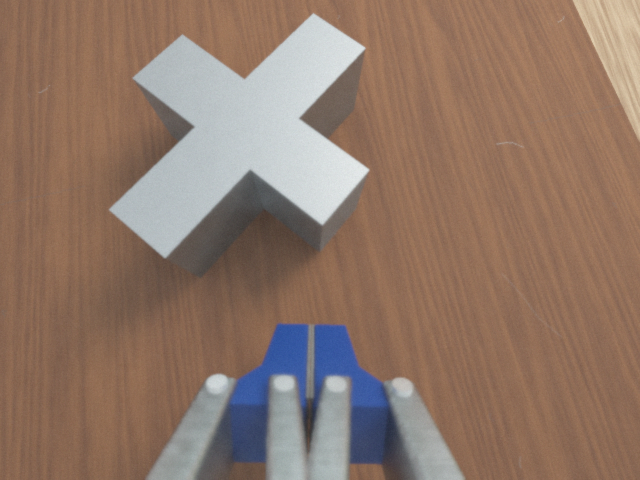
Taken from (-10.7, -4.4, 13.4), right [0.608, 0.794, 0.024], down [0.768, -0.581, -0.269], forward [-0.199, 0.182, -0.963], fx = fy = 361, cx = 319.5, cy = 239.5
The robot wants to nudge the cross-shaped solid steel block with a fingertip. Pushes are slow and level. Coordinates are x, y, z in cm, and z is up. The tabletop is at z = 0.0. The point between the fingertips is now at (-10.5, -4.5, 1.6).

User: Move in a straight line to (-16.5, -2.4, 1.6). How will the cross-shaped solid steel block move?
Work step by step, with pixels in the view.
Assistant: The push goes from (310, 347) to (257, 171).
In the view, it goes mostly up.
The center of mass is at (255, 150).
The push's line passes through the center of mass.
Pushing up, through the center of mass, slides it with almost no turn.
Answer: It slides along with almost no turn.

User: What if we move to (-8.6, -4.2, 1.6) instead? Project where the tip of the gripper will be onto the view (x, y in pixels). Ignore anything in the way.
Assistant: (355, 393)

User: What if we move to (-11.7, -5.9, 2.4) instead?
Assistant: (246, 344)

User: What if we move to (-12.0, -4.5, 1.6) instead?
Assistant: (282, 309)
